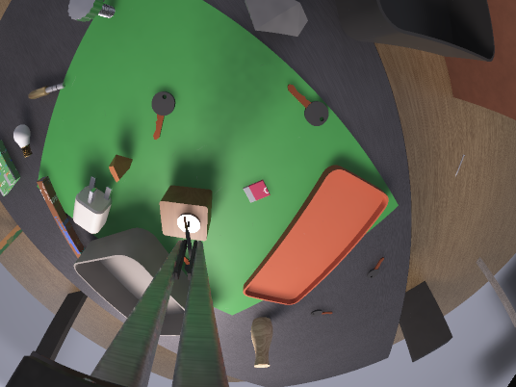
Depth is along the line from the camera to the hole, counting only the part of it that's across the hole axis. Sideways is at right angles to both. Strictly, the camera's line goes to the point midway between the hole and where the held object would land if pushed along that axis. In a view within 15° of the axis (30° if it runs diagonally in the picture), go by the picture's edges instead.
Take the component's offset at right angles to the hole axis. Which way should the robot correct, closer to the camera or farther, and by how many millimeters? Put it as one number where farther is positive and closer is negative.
+6.4 mm
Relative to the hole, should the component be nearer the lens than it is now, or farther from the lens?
Farther
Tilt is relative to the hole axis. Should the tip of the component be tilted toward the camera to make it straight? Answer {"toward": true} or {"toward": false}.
{"toward": true}
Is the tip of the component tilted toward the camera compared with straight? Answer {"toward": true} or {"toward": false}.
{"toward": false}
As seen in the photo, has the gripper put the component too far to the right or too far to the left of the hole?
It has put it too far to the left.
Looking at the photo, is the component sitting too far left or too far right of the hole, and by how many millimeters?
Too far left, 5.3 mm
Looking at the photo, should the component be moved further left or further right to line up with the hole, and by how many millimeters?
Further right, 5.3 mm
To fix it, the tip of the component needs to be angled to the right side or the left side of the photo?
It needs to be angled to the right side.
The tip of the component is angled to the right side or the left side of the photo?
It is angled to the left side.
